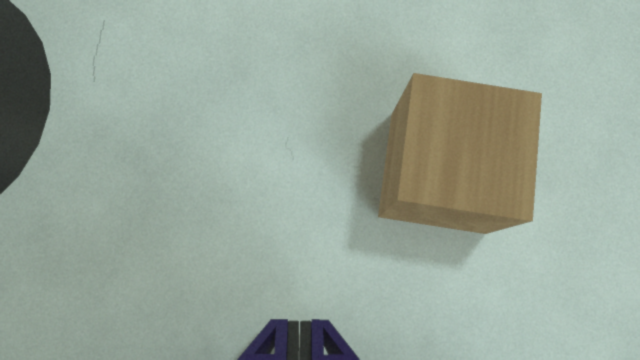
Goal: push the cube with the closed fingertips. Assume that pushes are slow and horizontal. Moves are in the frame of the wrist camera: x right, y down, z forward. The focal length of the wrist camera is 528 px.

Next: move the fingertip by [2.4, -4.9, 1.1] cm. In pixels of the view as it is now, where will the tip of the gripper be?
[400, 105]

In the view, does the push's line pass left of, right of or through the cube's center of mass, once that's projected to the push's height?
Left of it

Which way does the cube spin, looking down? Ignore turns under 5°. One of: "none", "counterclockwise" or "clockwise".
clockwise

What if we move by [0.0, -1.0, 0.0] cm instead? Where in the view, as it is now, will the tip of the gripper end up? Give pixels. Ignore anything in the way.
[299, 281]
